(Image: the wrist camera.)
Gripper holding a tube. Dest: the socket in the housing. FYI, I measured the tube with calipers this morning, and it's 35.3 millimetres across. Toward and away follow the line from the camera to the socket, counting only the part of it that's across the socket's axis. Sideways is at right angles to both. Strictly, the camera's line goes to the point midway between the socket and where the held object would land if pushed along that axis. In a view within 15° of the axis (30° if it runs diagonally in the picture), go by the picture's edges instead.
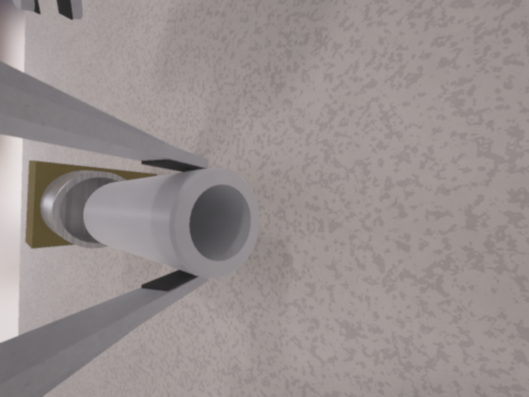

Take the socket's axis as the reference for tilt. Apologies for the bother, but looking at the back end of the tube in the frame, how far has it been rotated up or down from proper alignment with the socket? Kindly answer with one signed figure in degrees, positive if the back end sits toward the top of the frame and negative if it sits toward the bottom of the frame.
+4.3°

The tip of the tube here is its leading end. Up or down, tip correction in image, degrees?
Up 4.3°

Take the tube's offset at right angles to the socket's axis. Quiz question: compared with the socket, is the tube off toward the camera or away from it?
Away from it

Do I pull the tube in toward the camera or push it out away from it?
Pull it in toward the camera, 3.4 mm.

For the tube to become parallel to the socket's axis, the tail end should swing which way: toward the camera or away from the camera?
away

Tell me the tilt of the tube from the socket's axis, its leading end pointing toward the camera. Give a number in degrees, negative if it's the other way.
-5.2

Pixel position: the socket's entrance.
[101, 210]

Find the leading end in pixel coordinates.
[122, 214]

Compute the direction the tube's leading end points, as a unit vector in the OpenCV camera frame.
[-0.75, 0.00, 0.66]

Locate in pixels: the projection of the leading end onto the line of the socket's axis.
[115, 214]

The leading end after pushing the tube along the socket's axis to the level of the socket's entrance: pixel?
[108, 210]
